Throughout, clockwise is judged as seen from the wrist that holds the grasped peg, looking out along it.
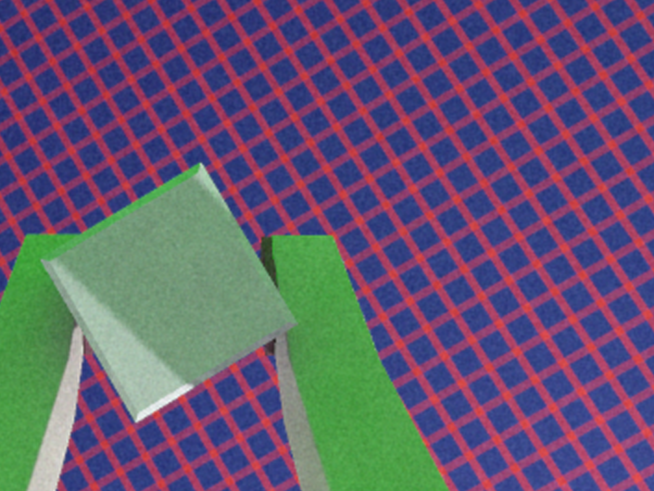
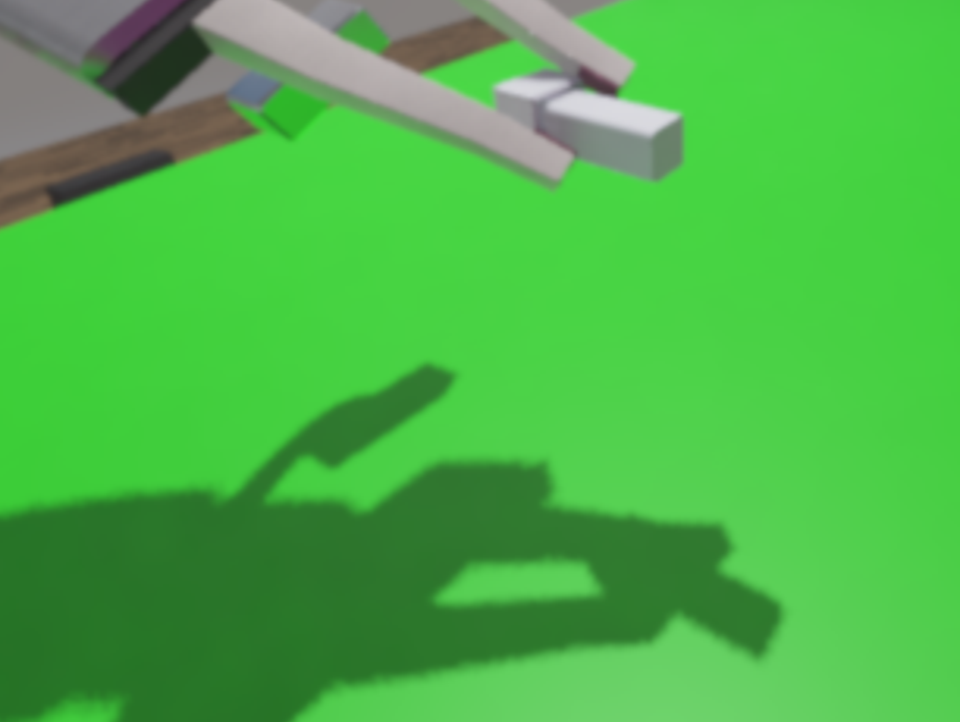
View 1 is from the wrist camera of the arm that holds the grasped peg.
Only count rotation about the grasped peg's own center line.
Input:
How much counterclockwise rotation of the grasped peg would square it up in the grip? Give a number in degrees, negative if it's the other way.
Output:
-31
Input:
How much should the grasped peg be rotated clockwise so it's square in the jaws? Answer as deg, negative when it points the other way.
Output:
31
